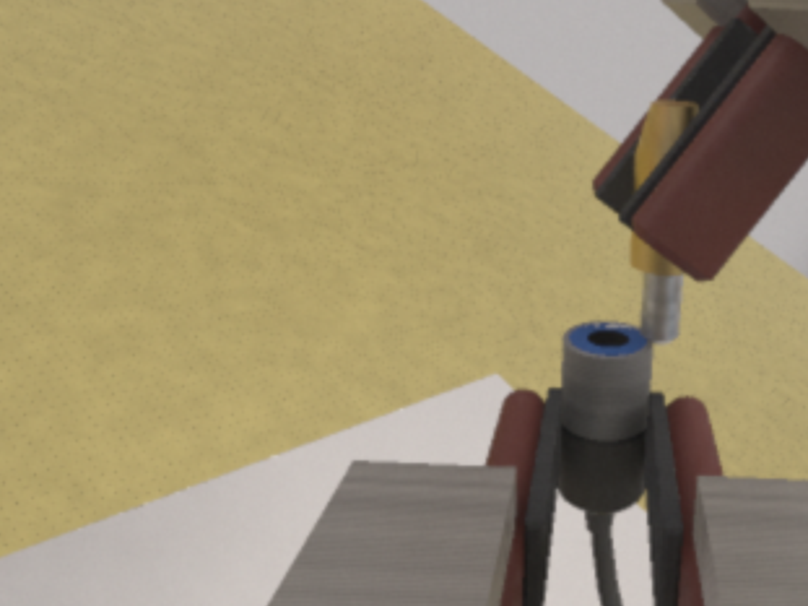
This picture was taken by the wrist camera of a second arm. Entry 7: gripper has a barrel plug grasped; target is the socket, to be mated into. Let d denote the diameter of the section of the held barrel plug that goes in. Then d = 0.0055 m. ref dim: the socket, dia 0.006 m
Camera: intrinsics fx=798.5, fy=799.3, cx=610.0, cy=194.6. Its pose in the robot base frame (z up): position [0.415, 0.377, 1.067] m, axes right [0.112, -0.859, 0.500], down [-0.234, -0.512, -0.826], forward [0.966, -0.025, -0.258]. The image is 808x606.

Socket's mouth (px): [608, 338]
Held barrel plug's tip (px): [659, 338]
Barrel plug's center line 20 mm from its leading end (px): [668, 200]
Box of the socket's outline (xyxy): [586, 330, 629, 348]
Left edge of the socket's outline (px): [586, 337]
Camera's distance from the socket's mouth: 11.3 cm
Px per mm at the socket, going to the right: 7.2
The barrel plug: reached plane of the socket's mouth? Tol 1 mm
Yes
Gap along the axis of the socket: 0.2 mm
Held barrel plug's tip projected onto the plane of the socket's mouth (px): [659, 339]
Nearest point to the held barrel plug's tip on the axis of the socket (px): [608, 337]
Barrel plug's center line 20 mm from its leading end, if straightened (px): [668, 200]
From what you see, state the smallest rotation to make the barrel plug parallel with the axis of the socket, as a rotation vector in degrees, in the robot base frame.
[0, 0, 0]
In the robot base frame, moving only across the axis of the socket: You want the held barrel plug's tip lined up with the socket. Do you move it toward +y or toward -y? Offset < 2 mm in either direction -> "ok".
+y
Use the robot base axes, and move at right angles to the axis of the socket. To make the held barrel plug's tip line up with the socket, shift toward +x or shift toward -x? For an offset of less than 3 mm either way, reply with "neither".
neither
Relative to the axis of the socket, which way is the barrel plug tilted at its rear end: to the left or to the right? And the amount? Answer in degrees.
0°
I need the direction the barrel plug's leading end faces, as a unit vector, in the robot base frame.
[0.00, -0.46, -0.89]
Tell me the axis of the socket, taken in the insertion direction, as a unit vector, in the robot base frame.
[0.00, -0.46, -0.89]
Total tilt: 0°
